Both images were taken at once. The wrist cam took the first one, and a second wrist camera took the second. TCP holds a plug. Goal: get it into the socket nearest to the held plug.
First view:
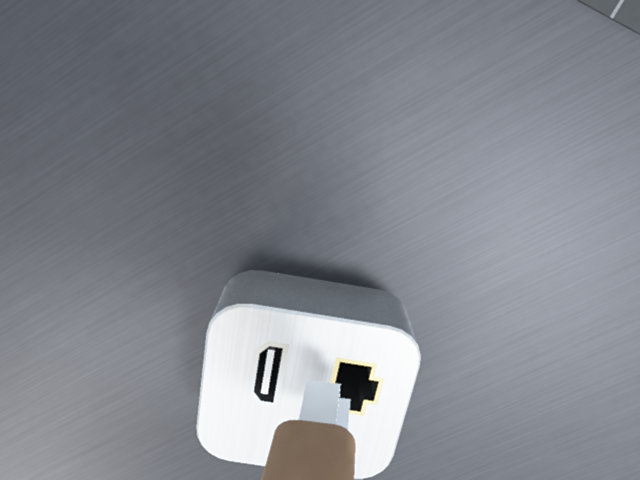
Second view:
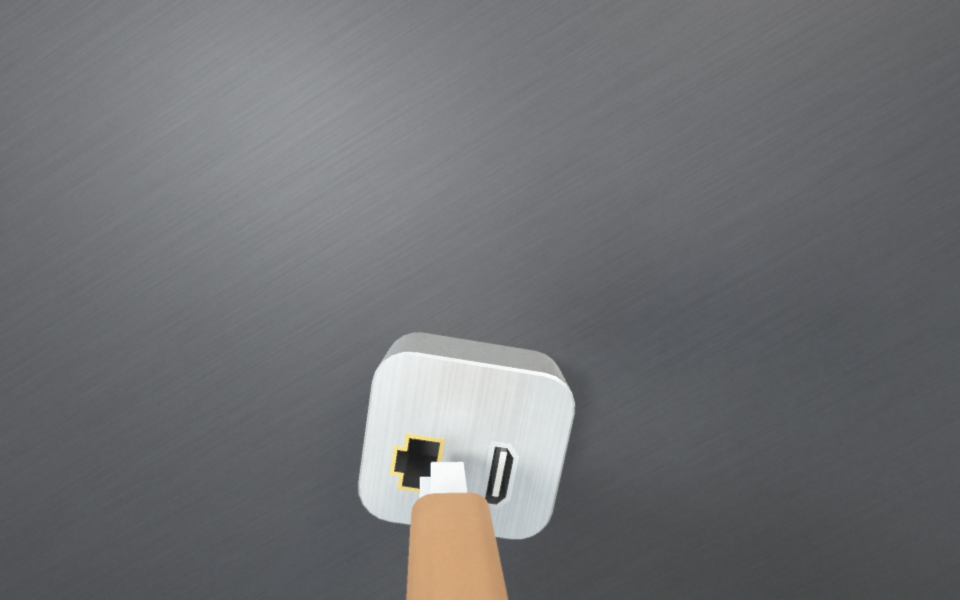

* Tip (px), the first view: [321, 405]
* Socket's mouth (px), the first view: [350, 387]
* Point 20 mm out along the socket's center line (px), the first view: [356, 459]
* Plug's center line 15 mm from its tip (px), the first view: [313, 462]
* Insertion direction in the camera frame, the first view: [0.02, -0.35, 0.94]
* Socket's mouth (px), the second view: [420, 464]
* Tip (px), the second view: [446, 486]
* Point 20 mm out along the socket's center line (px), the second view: [408, 522]
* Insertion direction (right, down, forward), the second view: [-0.01, -0.19, 0.98]
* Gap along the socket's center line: 7.2 mm
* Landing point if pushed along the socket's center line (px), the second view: [448, 468]
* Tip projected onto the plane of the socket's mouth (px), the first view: [321, 383]
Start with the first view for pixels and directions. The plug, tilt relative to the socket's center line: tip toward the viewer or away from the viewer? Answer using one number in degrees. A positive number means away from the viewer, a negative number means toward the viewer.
1
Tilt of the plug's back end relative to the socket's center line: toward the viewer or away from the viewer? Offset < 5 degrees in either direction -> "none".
none
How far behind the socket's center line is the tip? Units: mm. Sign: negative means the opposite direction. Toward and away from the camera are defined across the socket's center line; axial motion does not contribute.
-1.3
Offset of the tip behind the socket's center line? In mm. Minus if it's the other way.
-1.3
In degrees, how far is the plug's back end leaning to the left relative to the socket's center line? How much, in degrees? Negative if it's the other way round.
6
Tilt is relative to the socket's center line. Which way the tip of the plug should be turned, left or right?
It should be turned to the left.
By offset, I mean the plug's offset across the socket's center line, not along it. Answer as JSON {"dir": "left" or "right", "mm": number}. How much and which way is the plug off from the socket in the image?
{"dir": "left", "mm": 6.1}
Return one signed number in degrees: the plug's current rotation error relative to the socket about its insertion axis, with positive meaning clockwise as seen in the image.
-7
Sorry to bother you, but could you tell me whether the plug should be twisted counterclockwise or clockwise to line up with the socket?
Clockwise
